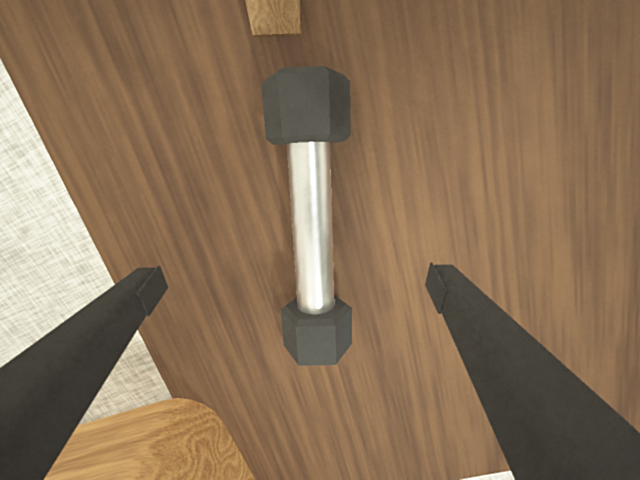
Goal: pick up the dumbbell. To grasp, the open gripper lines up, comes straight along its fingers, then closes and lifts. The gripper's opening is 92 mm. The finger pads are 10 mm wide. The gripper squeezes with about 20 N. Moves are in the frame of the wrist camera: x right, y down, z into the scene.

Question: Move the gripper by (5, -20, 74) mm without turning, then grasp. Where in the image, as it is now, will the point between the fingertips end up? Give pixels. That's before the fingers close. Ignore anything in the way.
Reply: (313, 228)

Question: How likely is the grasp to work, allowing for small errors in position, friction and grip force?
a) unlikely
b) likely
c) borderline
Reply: b

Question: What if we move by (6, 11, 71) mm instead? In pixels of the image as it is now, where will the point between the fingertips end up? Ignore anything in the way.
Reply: (316, 278)

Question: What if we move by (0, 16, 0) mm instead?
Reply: (295, 320)

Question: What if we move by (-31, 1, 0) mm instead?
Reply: (206, 277)

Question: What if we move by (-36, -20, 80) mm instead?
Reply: (248, 228)
